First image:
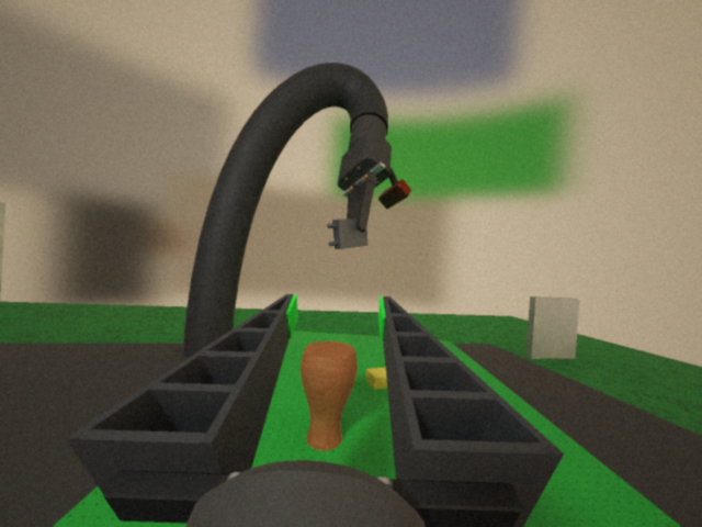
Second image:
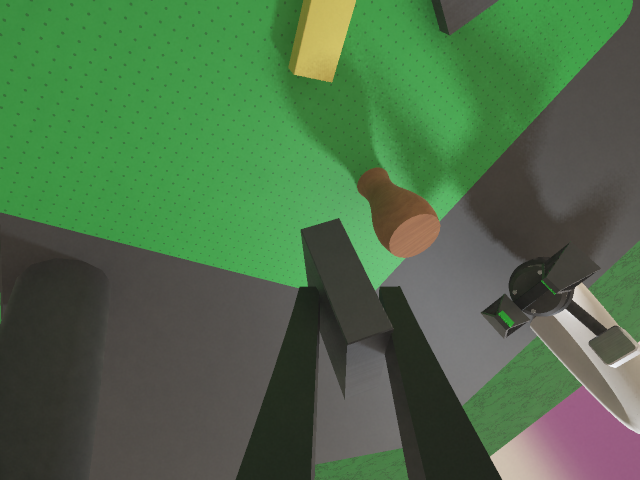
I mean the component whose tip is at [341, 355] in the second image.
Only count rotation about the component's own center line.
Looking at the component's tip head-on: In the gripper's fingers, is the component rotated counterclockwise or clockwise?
clockwise
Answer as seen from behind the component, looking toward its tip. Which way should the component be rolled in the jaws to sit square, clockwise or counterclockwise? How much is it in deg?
clockwise, 20°
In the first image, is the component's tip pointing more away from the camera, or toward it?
toward
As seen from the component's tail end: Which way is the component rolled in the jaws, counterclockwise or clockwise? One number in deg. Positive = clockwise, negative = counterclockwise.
-20
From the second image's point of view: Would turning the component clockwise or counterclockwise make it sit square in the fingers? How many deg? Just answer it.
clockwise, 20°
